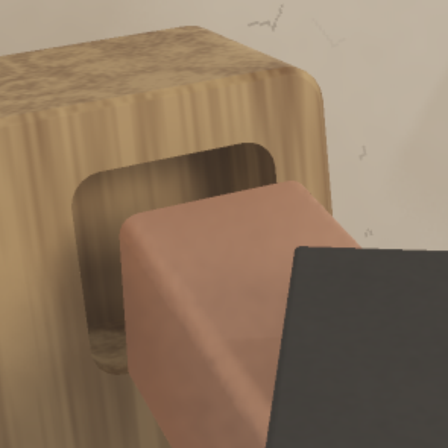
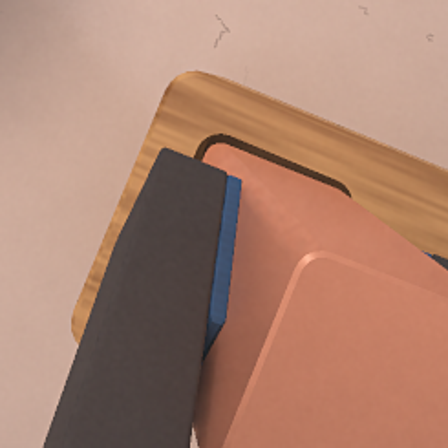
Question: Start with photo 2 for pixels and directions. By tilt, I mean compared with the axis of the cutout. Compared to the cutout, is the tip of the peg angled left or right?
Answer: Left.
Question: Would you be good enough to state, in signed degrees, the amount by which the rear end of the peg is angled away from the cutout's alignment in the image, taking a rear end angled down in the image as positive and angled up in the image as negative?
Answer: +5°
